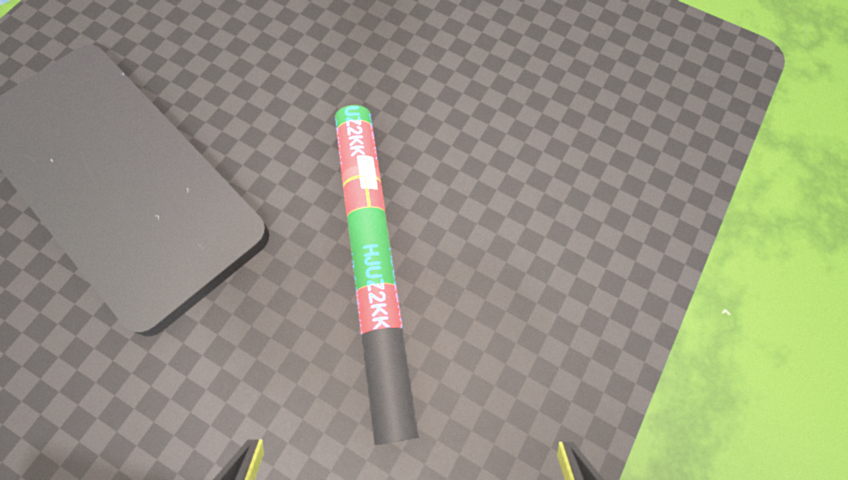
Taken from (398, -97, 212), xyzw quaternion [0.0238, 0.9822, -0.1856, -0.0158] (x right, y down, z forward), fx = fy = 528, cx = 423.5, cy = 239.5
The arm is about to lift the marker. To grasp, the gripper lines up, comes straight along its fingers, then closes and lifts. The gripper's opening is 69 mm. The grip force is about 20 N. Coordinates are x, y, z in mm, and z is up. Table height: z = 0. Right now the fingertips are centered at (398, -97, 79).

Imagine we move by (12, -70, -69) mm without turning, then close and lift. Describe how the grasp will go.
It's held firmly, and lifts cleanly.
